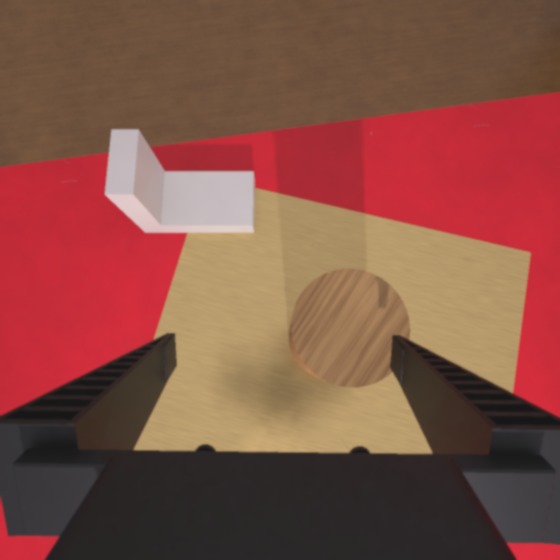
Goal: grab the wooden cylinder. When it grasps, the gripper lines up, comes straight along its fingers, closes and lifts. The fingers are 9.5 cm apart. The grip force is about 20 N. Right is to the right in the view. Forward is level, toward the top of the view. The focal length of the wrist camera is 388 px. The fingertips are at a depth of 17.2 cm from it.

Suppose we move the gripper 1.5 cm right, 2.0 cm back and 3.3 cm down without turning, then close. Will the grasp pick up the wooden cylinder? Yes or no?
No

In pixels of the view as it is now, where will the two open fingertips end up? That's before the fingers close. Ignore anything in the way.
(219, 390) and (404, 392)

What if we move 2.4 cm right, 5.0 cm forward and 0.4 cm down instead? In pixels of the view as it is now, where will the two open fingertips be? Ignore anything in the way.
(234, 243) and (433, 245)

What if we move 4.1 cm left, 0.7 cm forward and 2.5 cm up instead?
(53, 329) and (299, 332)
